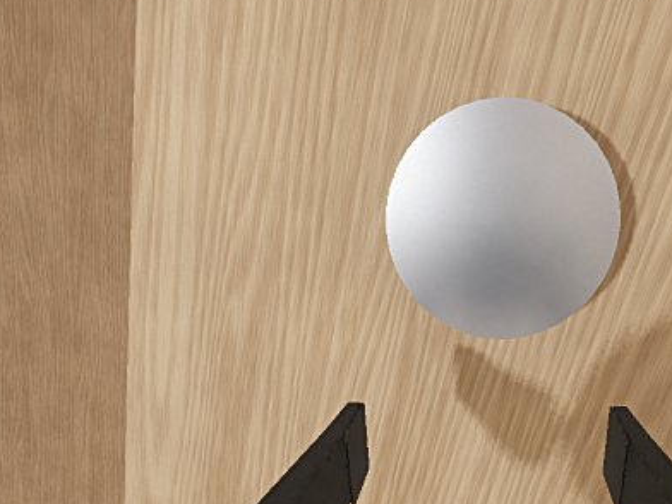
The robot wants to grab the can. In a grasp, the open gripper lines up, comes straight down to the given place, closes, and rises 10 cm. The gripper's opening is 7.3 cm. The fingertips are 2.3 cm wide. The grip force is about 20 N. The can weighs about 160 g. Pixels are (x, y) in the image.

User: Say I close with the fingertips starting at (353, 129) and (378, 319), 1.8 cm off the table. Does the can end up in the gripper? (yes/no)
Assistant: no
